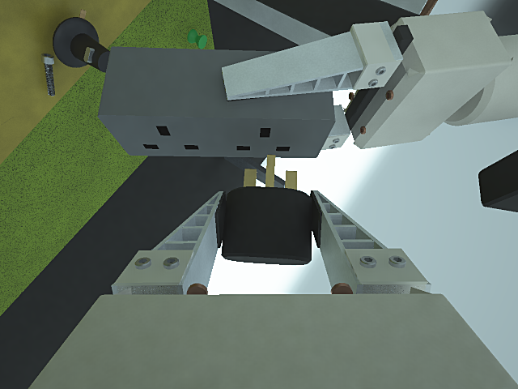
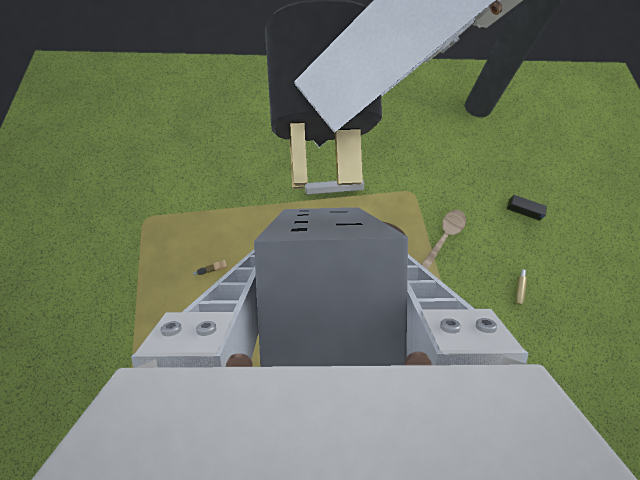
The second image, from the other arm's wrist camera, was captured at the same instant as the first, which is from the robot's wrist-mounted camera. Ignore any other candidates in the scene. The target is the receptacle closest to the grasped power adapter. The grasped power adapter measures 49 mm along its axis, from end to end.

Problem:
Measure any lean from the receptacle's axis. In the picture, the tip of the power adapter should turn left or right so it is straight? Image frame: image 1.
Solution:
left
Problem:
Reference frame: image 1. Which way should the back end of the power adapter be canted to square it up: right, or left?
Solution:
It should be canted right.
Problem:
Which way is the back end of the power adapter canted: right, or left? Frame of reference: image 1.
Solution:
It's canted left.
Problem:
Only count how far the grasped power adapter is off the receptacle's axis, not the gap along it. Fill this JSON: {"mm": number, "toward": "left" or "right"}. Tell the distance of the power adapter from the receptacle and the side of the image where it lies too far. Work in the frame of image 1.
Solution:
{"mm": 3, "toward": "right"}
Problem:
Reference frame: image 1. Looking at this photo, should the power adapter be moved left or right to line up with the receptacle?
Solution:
It should be moved left.
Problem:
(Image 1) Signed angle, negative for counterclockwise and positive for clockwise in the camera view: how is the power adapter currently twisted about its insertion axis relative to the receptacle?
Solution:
-4°
